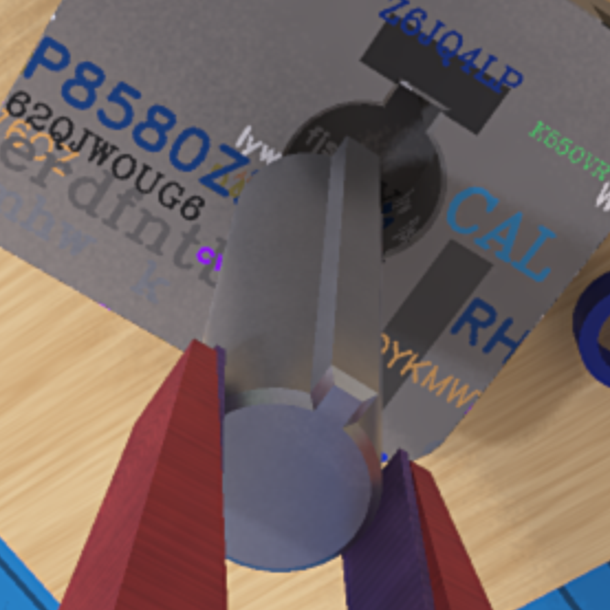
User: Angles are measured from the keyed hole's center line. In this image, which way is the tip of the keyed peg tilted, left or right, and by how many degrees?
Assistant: Right, 2 degrees
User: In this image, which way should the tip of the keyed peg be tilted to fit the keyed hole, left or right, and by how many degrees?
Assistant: Left, 2 degrees
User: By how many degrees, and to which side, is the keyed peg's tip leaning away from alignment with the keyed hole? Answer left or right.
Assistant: 2 degrees, right
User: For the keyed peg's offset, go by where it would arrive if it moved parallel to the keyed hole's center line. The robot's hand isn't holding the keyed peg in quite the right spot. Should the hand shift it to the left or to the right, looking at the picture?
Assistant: It should shift it to the right.
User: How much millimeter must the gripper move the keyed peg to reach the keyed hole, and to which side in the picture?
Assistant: 8.3 mm to the right
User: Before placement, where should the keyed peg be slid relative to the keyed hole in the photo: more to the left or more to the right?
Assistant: It should be slid more to the right.
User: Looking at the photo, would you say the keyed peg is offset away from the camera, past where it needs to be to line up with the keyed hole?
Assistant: Yes
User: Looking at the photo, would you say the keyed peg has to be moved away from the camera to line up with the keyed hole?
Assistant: No
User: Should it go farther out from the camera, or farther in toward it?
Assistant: Farther in toward the camera, 5.2 mm.
